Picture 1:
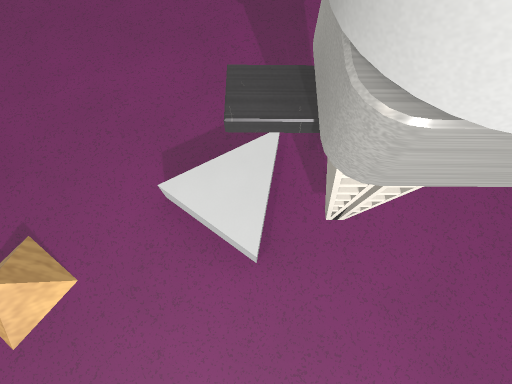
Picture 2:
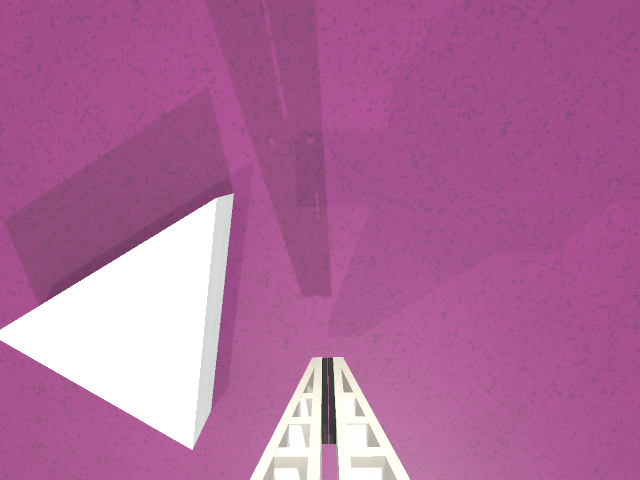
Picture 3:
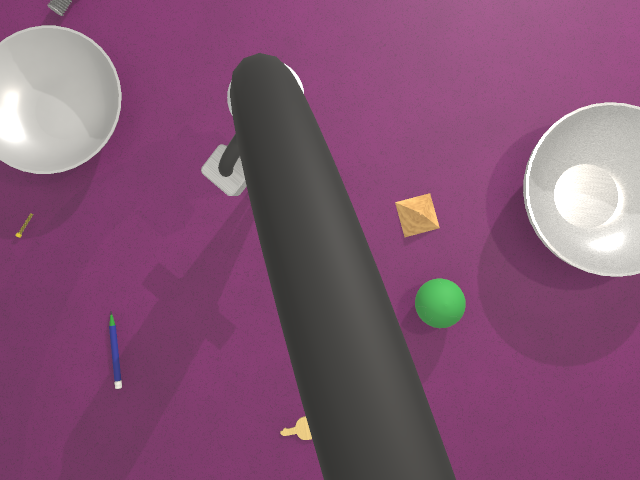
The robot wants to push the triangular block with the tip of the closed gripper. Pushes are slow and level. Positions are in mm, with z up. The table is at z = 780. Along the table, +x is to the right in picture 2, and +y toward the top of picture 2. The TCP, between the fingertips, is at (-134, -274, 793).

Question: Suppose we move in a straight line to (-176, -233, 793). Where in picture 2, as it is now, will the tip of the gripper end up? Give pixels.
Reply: (190, 243)

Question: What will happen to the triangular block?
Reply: It slides, and turns counterclockwise by about 20° (seen from above).
